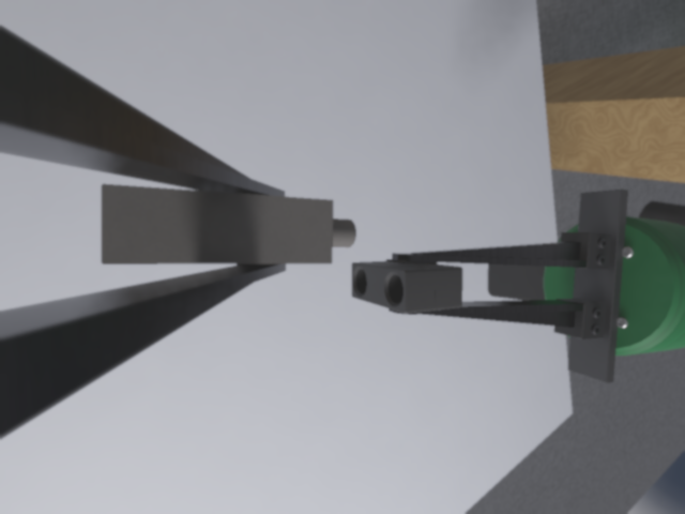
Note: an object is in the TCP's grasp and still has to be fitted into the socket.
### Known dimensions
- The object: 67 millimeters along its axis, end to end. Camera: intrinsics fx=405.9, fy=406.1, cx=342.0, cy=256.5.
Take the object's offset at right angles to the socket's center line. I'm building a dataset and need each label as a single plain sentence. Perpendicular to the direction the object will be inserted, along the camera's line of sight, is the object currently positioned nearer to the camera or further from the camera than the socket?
It is positioned nearer to the camera.

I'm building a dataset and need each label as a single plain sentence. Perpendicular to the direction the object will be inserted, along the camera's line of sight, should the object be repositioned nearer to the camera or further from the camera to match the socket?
It should be repositioned further from the camera.

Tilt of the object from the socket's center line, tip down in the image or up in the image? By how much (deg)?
2° down

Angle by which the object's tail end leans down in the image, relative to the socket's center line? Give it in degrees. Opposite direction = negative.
-2
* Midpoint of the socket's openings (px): (375, 285)
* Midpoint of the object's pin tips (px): (335, 233)
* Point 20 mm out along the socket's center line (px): (324, 289)
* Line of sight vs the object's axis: 66°
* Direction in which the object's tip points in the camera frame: [0.91, 0.01, 0.42]
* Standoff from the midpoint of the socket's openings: 17 mm
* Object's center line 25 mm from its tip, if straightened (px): (263, 234)
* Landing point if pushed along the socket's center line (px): (377, 233)
